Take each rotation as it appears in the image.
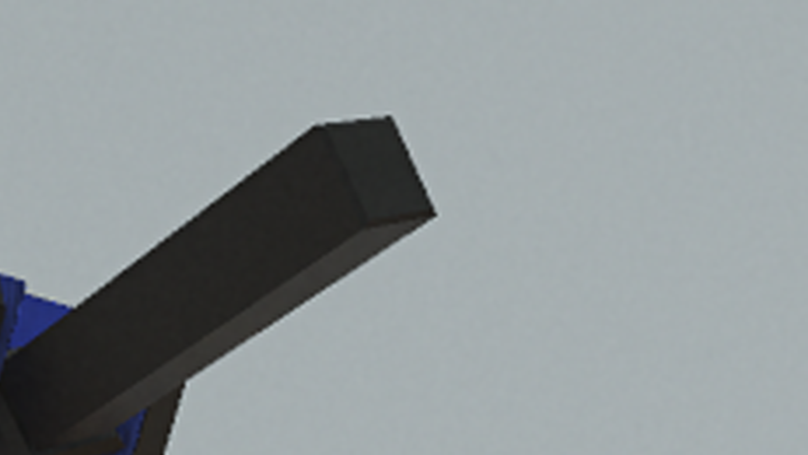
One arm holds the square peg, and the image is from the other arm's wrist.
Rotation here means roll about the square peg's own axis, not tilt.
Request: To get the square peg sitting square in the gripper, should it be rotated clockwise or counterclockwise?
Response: Clockwise

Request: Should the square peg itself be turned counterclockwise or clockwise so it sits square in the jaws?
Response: Clockwise

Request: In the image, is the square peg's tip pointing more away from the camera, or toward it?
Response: Toward
